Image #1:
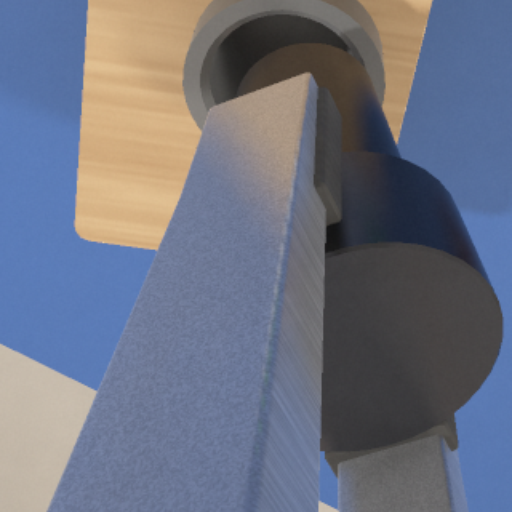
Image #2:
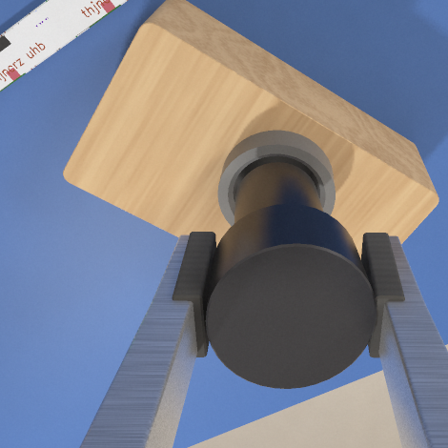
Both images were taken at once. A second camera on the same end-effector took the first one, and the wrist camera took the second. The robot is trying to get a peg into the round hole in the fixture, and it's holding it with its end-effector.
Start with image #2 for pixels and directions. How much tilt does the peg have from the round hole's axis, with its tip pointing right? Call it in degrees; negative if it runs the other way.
-4

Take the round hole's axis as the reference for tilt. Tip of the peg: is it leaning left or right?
Left.

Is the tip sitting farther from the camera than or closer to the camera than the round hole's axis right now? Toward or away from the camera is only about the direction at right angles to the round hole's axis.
closer

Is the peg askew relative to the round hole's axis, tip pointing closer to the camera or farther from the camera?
farther
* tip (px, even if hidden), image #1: [304, 100]
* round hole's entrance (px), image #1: [284, 86]
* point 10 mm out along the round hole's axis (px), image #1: [281, 108]
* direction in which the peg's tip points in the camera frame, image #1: [-0.17, -0.47, 0.87]
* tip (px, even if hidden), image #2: [276, 198]
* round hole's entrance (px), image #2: [276, 197]
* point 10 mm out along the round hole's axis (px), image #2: [276, 211]
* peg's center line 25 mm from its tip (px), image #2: [280, 230]
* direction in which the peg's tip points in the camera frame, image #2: [-0.09, -0.32, 0.94]
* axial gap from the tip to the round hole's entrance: 9.4 mm
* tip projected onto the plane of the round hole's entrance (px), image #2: [277, 185]
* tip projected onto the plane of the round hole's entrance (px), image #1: [305, 79]

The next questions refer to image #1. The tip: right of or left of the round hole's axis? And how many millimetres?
4.7 mm right

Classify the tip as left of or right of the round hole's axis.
right
